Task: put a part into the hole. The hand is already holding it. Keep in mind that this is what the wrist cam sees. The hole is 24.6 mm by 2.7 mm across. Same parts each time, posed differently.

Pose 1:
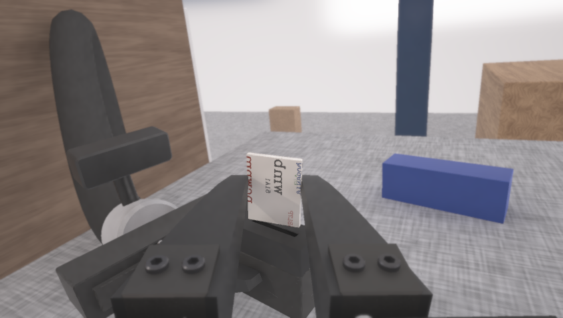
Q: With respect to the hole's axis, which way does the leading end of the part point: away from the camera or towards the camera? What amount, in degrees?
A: 0.0°
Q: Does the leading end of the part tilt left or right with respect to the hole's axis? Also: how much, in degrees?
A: 2.8° left
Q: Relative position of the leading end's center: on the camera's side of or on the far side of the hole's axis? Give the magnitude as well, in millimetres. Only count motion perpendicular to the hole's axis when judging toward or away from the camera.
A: 0 mm
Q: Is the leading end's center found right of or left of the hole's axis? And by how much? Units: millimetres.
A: 0 mm
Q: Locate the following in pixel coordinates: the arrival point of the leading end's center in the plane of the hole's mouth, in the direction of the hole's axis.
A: (274, 226)

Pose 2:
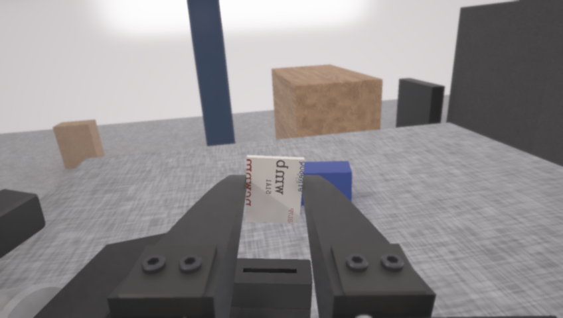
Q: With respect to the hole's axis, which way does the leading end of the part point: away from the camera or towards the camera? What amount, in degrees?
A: 2.0° away
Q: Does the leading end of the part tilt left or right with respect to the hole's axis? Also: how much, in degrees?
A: 2.4° left
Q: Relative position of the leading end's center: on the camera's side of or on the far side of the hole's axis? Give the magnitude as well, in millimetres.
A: 6 mm to the far side
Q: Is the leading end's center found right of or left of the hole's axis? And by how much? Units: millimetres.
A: 1 mm right
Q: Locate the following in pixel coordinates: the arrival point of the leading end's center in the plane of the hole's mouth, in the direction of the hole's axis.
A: (272, 261)

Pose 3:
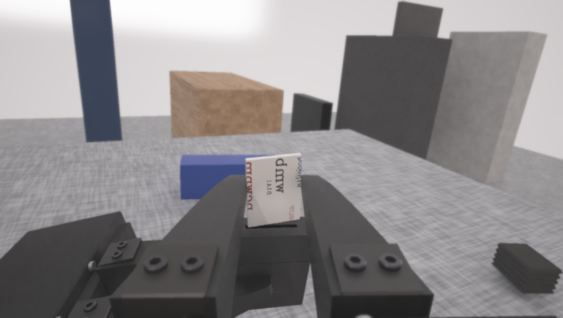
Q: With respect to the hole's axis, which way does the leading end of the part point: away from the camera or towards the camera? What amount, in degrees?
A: 3.6° away
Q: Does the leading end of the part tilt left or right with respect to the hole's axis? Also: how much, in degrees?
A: 7.1° right
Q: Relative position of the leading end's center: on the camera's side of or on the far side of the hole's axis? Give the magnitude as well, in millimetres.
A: 2 mm to the camera's side
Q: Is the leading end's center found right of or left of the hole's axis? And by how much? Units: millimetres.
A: 1 mm right
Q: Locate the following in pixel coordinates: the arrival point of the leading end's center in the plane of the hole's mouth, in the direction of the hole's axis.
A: (273, 228)

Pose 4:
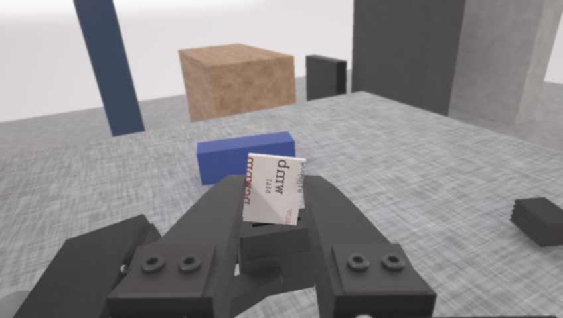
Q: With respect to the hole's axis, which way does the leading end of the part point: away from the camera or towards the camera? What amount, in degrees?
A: 2.5° towards
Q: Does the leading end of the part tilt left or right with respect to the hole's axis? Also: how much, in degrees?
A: 6.1° left
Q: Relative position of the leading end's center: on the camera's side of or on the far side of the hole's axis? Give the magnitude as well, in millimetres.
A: 12 mm to the camera's side
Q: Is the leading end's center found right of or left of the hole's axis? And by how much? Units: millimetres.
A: 3 mm left
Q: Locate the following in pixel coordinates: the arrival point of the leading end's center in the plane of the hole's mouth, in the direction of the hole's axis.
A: (270, 236)

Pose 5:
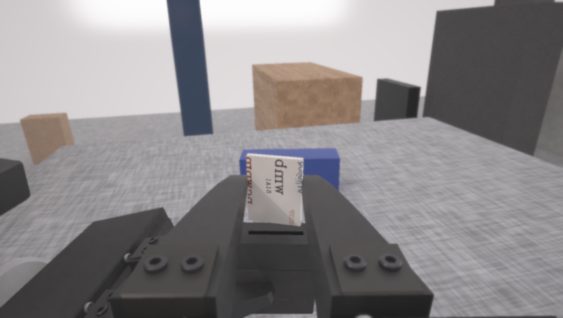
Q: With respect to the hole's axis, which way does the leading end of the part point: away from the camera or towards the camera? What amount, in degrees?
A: 0.0°
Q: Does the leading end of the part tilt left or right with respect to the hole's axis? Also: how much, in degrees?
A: 2.0° right
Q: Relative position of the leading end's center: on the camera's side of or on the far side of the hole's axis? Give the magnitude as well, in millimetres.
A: 2 mm to the far side
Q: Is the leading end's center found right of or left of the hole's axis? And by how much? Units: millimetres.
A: 1 mm left
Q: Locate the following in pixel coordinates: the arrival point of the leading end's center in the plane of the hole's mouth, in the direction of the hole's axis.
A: (274, 230)

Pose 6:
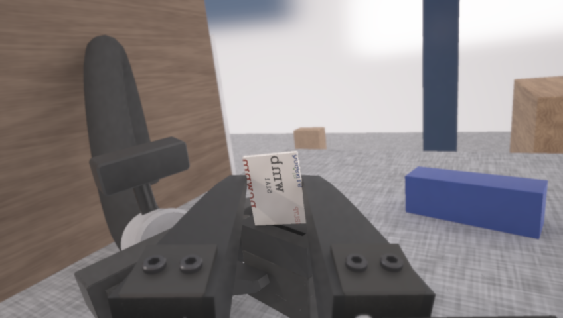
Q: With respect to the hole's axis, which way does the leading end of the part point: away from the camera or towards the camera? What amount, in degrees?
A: 4.5° towards
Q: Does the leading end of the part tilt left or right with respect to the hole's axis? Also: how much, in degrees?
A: 4.9° right
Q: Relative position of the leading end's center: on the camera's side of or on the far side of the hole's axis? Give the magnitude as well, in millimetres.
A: 0 mm
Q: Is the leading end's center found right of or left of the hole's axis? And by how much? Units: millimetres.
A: 0 mm
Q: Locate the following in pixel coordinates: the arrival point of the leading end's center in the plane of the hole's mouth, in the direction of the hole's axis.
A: (281, 226)

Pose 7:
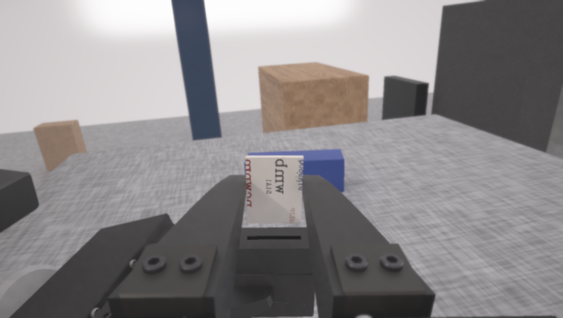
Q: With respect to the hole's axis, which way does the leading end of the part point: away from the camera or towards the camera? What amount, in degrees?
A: 0.0°
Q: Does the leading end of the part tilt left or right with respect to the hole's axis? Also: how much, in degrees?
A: 0.0°
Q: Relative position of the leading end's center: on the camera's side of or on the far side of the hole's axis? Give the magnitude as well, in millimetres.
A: 0 mm
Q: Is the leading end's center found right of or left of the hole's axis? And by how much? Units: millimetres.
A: 0 mm
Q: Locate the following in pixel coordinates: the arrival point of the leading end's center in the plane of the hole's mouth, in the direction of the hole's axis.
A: (274, 237)

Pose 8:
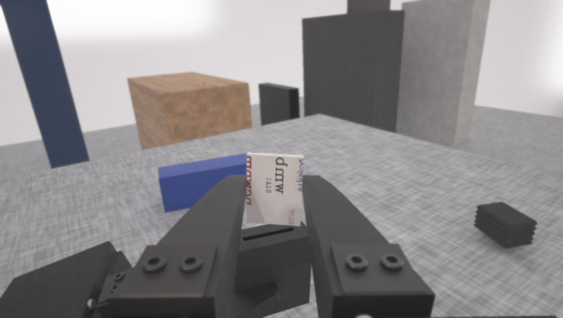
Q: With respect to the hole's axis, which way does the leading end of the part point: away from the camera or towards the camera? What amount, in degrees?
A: 3.4° towards
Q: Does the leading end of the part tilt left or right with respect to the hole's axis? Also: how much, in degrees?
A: 0.8° left
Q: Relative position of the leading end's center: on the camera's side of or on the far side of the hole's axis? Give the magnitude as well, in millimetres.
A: 4 mm to the camera's side
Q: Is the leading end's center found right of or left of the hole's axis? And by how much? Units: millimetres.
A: 2 mm right
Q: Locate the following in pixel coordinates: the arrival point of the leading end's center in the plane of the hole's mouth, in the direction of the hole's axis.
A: (273, 238)
